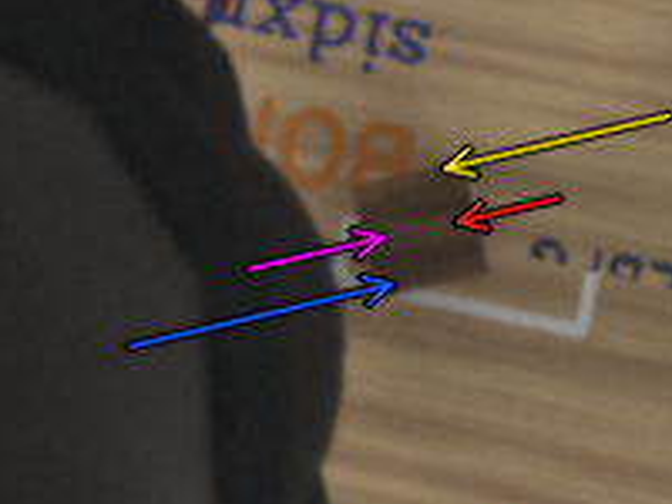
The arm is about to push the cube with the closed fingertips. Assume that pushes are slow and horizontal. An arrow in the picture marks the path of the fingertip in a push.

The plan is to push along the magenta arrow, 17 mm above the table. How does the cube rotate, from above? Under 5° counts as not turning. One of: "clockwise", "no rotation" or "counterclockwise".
no rotation
